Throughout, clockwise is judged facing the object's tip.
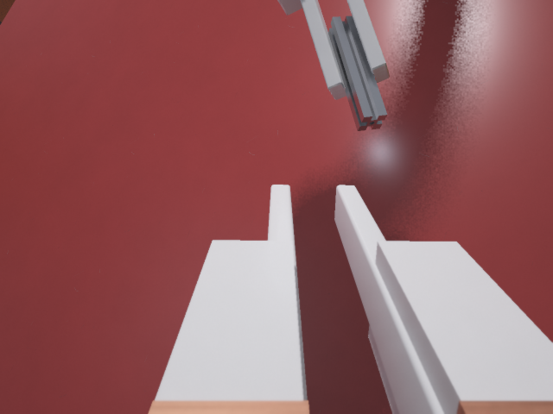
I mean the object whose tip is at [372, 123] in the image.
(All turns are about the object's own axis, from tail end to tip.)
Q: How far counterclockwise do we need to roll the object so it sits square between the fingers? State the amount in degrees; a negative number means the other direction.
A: +29
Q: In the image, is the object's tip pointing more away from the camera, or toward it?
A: toward
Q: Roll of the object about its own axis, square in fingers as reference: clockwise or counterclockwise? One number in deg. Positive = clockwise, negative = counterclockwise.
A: +29
